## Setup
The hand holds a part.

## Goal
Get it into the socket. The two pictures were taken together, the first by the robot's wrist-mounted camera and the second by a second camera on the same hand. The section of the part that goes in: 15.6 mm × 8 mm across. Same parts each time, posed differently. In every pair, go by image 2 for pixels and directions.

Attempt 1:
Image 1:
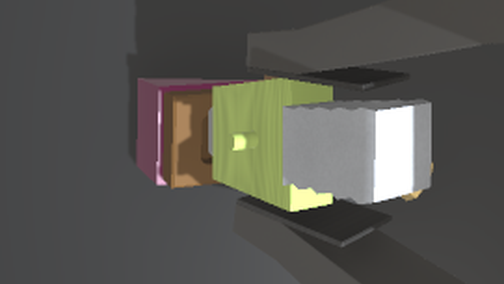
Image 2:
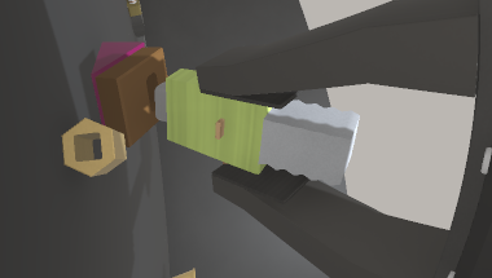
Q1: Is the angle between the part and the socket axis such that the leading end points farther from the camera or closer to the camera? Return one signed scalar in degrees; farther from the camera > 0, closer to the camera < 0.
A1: 2

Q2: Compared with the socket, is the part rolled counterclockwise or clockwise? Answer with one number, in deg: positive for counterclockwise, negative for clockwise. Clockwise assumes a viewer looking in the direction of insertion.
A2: -1

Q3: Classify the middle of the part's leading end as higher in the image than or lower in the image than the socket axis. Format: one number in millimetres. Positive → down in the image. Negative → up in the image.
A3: 3.3

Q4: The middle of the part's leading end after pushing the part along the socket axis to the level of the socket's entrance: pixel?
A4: [154, 100]

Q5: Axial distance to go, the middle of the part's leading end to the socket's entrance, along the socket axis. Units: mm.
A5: 3.0 mm

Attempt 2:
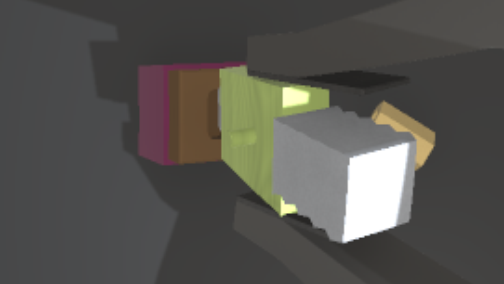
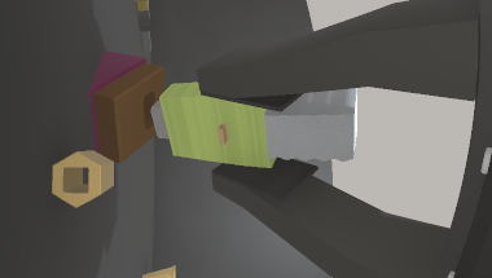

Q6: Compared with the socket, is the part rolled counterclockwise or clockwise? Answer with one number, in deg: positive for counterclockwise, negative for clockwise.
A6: 5

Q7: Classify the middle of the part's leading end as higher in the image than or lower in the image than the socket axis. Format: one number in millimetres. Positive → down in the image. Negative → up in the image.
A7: 2.6

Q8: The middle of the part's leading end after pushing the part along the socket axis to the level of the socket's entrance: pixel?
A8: [148, 116]

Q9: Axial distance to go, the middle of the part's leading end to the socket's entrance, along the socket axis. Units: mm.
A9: 5.0 mm

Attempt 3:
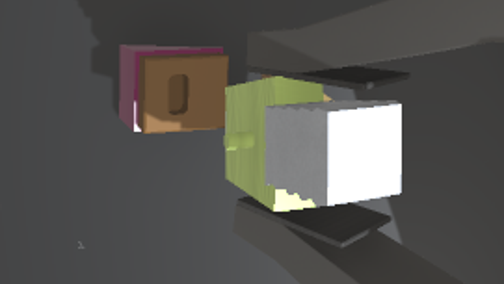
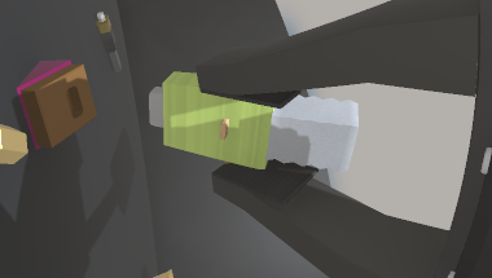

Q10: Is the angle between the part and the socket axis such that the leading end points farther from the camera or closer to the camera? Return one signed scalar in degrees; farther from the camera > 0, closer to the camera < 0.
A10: -9

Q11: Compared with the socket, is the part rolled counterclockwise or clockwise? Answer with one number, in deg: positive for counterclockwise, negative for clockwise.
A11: 0

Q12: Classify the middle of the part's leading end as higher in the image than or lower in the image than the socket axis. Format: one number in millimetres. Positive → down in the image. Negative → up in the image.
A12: -0.1

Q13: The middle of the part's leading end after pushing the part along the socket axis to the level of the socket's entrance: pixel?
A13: [67, 101]

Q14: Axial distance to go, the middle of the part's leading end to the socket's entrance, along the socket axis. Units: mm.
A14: 48.9 mm

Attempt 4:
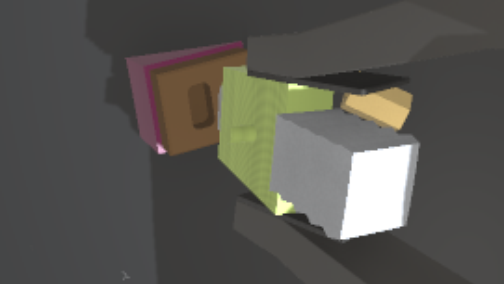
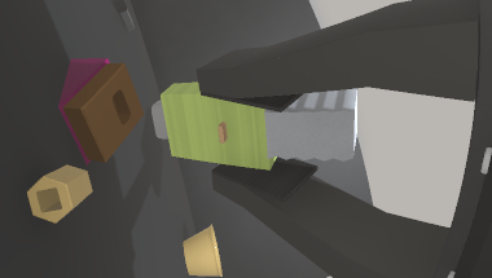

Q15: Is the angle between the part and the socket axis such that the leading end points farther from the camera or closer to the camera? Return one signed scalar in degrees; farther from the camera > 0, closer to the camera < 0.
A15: 0

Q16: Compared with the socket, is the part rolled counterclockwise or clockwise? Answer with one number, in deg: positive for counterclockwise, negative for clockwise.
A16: -12

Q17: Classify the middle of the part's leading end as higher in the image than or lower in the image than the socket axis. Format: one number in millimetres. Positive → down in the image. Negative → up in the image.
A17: 4.3

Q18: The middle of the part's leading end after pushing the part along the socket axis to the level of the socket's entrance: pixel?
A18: [120, 116]

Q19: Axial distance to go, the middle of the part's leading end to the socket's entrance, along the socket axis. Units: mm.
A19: 19.8 mm

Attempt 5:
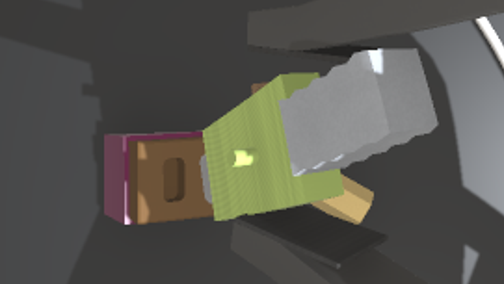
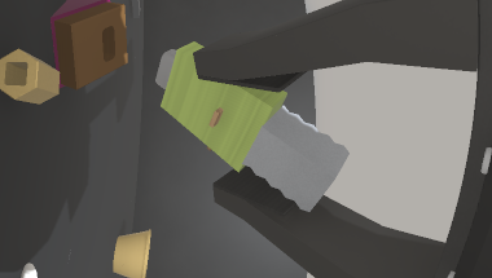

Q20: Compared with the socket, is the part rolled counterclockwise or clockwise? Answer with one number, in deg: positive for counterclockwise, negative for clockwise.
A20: 0

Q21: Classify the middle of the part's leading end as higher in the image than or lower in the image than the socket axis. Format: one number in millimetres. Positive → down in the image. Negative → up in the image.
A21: 3.2

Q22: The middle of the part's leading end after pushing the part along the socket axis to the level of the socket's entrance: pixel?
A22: [108, 51]

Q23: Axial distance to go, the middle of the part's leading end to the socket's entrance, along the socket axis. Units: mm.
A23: 30.5 mm
